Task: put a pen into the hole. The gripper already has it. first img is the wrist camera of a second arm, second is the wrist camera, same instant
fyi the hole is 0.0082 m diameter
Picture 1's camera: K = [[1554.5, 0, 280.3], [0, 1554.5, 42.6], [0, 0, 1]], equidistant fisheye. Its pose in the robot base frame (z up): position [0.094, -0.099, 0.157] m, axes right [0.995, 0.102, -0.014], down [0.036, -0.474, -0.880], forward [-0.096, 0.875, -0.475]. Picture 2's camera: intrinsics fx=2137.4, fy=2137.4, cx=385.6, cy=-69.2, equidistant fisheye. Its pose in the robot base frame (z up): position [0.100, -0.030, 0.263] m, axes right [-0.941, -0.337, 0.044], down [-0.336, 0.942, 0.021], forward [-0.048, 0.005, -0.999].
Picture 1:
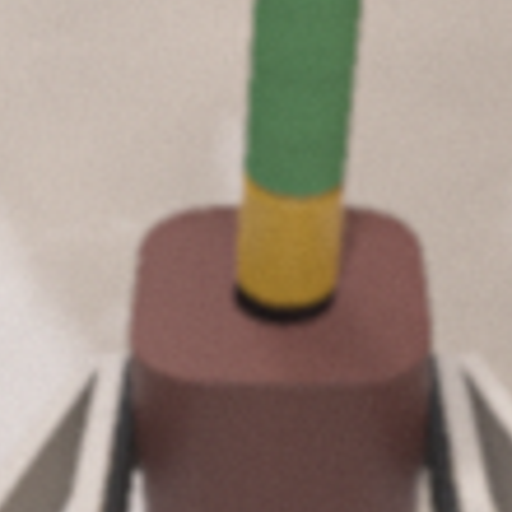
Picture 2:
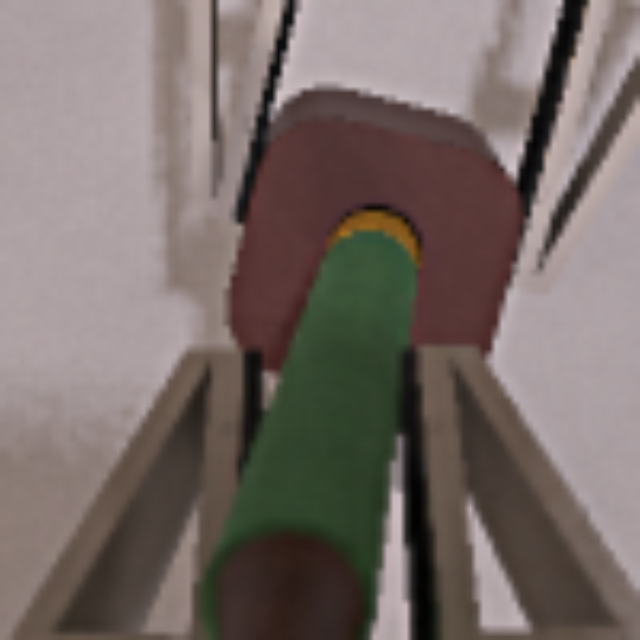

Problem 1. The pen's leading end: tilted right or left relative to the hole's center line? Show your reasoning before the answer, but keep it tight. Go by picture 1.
Leading end at [285, 283]
20 mm back along its center line: [303, 56]
If it were straight, that would be at [286, 57]
The difference has a component of 17.5 px right
At about 14.08 px/mm, that's 17.5 / 14.08 = 1.2 mm
Its rear end leans asin(1.2 / 20) = 3° that way, so its leading end points left
Answer: left
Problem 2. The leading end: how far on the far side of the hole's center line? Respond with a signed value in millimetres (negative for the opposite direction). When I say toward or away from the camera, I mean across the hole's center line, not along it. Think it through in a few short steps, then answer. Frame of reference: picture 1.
Leading end at [285, 283], hole at [284, 294]
Gap along the axis ≈ 1.0 mm
Pushed straight in, it lands at [285, 294]
Its miss has a component of 0.3 px away from the camera
Scale that way ≈ 7.75 px/mm
Offset = 0.3 / 7.75 = 0.0 mm
Answer: 0.0
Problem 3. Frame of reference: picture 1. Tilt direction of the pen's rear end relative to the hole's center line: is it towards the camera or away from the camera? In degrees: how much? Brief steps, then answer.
Leading end at [285, 283]
20 mm back along its center line: [303, 56]
If it were straight, that would be at [286, 57]
The difference has a component of 1.8 px away from the camera
At about 6.74 px/mm, that's 1.8 / 6.74 = 0.3 mm
Its rear end leans asin(0.3 / 20) = 1° that way, so its leading end points towards the camera
Answer: away, 1°
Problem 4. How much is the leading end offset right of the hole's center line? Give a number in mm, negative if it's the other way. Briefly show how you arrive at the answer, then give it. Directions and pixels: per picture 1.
Leading end at [285, 283], hole at [284, 294]
Gap along the axis ≈ 1.0 mm
Pushed straight in, it lands at [285, 294]
Its miss has a component of 1.6 px right
Scale that way ≈ 12.83 px/mm
Offset = 1.6 / 12.83 = 0.1 mm
Answer: 0.1
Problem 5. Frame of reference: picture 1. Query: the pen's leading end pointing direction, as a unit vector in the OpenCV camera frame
[-0.06, 0.89, 0.46]
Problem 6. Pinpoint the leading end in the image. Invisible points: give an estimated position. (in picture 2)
[373, 254]
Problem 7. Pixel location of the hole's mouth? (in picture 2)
[374, 252]
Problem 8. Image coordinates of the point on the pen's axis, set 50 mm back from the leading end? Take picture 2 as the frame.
[340, 391]
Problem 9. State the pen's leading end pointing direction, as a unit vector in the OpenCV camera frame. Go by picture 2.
[0.04, -0.02, 1.00]
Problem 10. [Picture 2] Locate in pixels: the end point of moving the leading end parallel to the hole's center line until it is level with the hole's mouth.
[373, 252]
